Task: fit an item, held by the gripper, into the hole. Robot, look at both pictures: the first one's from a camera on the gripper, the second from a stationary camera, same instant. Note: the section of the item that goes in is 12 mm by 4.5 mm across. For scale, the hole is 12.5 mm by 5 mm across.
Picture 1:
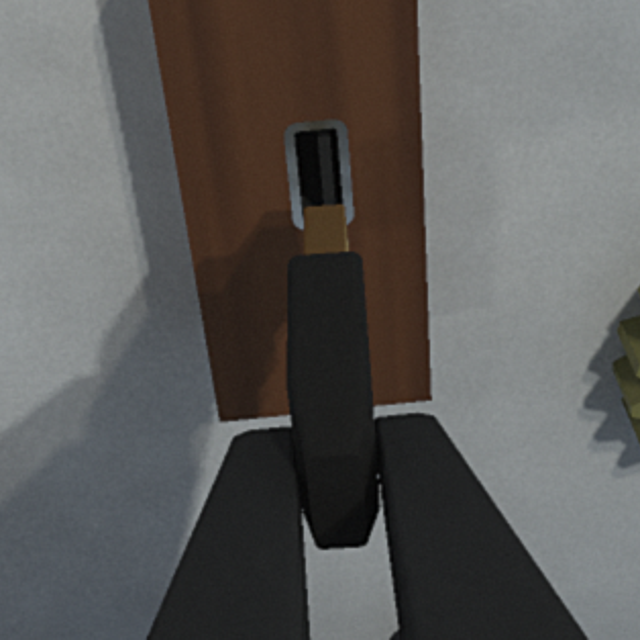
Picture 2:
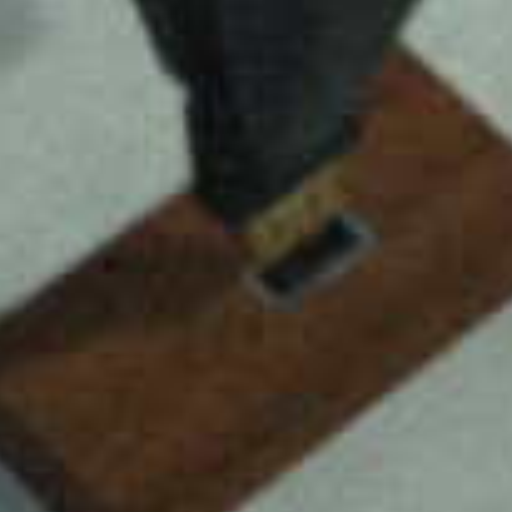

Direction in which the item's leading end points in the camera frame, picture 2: [0.05, 0.58, 0.82]
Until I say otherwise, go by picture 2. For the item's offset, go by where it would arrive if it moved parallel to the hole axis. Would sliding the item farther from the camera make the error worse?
No
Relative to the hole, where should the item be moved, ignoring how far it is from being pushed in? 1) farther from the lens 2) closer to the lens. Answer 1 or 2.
1
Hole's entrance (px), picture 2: (308, 257)
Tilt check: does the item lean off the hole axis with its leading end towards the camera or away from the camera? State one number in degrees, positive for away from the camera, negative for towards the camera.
0
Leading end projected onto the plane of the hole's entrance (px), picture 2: (283, 276)
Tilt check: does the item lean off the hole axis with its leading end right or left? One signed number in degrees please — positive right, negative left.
+4
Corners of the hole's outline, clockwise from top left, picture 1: (293, 131), (337, 127), (344, 218), (302, 222)
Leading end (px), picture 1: (328, 247)
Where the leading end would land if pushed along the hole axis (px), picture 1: (323, 202)
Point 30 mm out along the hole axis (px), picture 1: (338, 346)
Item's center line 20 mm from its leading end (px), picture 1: (332, 377)
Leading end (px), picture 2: (284, 231)
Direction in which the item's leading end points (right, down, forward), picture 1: [-0.03, -0.55, 0.83]
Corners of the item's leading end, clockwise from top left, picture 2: (229, 250), (312, 187), (339, 212), (256, 275)
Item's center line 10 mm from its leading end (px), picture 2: (279, 179)
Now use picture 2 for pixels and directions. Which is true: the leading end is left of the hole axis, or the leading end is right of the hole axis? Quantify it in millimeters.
3 mm left
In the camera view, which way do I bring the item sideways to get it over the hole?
To the right
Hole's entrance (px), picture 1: (319, 176)
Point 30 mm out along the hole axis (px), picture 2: (312, 101)
